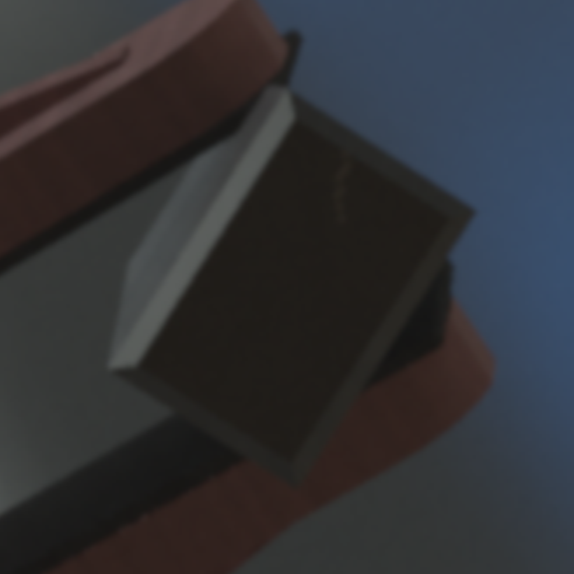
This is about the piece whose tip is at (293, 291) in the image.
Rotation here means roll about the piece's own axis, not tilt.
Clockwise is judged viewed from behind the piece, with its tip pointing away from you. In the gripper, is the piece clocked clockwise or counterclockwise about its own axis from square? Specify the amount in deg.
23° clockwise
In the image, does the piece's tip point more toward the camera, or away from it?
toward
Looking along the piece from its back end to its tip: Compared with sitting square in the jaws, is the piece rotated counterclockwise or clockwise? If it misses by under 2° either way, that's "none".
clockwise
